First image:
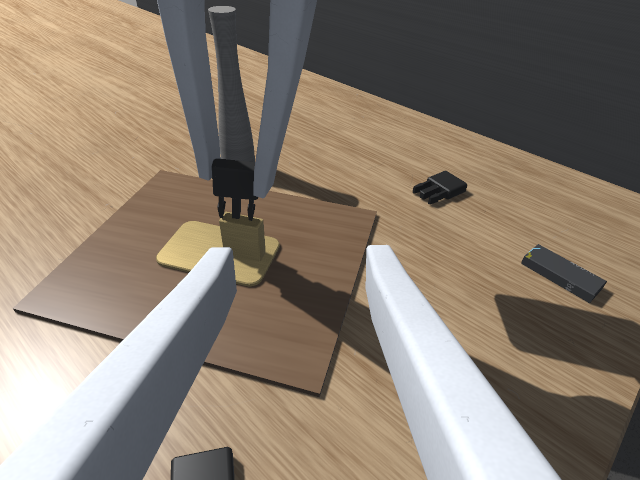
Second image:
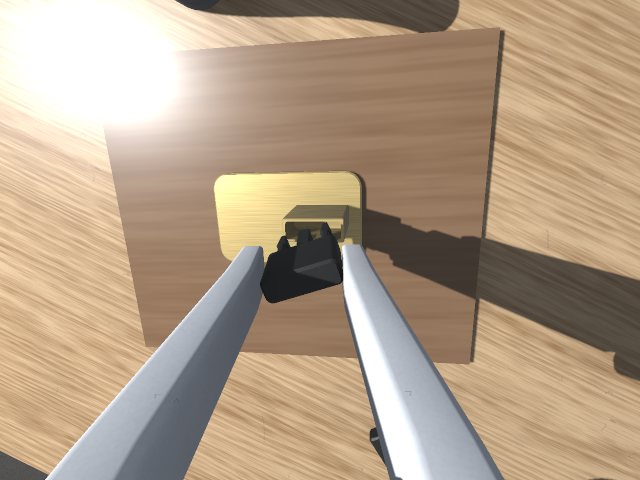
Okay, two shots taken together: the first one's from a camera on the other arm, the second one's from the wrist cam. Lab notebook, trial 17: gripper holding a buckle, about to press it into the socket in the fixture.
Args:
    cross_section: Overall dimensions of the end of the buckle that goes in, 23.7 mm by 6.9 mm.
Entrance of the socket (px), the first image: (241, 219)
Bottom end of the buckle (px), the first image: (236, 215)
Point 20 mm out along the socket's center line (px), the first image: (238, 194)
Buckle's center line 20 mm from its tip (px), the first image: (236, 193)
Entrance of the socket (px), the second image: (312, 230)
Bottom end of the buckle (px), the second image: (306, 236)
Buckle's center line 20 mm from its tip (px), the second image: (304, 255)
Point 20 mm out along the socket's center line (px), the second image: (304, 244)
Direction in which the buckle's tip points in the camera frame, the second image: [0.01, -0.37, 0.93]
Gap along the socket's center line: 4 mm
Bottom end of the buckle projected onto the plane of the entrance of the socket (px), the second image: (308, 233)
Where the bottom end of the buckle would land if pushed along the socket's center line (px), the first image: (237, 220)
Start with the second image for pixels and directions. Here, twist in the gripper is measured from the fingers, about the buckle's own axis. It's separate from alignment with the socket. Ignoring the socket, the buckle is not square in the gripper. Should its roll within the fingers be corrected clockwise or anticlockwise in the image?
Clockwise
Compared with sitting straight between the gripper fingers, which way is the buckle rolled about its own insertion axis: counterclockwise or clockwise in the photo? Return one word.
counterclockwise
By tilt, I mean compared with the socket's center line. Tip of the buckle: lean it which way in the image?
Right
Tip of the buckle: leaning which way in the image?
Left
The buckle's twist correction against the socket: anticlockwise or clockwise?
The twist correction is clockwise.
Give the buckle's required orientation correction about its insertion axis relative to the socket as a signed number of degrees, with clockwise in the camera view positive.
16°
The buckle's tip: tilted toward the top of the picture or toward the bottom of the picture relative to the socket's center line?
Up
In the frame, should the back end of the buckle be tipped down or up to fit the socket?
up
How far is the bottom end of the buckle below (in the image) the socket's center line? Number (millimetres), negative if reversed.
2
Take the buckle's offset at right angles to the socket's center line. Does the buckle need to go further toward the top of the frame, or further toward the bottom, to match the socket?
Further toward the top
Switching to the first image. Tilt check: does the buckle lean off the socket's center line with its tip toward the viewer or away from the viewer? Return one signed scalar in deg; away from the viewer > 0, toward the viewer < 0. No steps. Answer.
8
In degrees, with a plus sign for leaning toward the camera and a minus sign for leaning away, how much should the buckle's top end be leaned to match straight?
-8°
